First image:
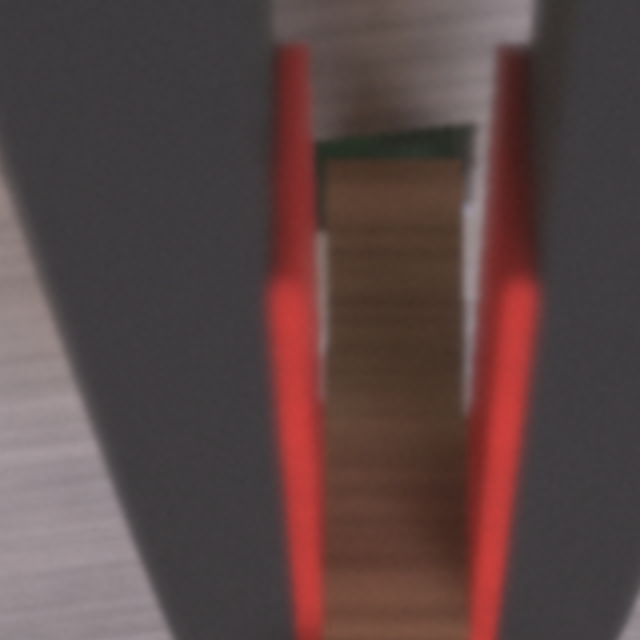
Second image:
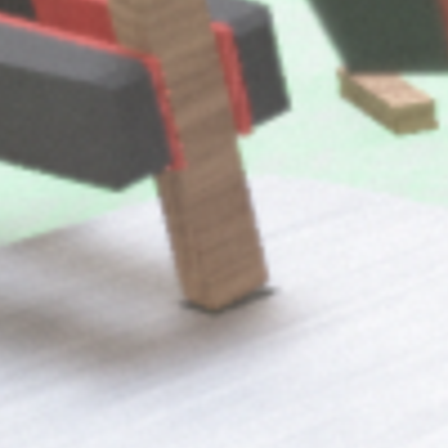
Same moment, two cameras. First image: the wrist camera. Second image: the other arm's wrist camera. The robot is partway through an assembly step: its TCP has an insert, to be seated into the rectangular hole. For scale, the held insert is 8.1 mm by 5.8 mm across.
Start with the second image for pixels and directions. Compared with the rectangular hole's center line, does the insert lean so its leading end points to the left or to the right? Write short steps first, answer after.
Leading end at [227, 290]
30 mm back along its center line: [168, 46]
If it were straight, that would be at [191, 33]
The difference has a component of 24.3 px to the left
At about 9.44 px/mm, that's 24.3 / 9.44 = 2.6 mm
Its rear end leans asin(2.6 / 30) = 5° that way, so its leading end points to the right
Answer: Right

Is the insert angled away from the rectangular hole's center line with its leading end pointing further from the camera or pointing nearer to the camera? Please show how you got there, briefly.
If it were straight, the insert would be seen about 72° from end-on
It's seen about 64° from end-on
Its rear end leans 72 - 64 = 8° nearer to the camera, so its leading end points further from the camera
Answer: Further

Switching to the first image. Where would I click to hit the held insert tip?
[394, 190]

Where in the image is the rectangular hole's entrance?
[394, 178]

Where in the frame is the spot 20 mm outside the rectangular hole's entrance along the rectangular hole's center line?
[446, 446]

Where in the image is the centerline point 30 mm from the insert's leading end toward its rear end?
[395, 630]

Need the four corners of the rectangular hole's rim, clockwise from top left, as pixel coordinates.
[317, 145], [470, 126], [466, 209], [321, 227]

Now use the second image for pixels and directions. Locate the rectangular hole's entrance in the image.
[229, 297]

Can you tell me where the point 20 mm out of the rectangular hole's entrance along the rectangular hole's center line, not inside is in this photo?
[205, 129]

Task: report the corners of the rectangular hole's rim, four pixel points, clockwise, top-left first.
[177, 303], [242, 280], [280, 290], [215, 314]

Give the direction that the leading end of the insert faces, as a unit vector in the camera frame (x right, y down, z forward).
[0.10, 0.87, 0.48]

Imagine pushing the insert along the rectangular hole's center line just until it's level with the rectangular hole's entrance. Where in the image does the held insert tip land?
[228, 297]

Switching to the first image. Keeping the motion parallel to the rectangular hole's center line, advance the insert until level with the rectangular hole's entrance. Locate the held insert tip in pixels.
[392, 179]
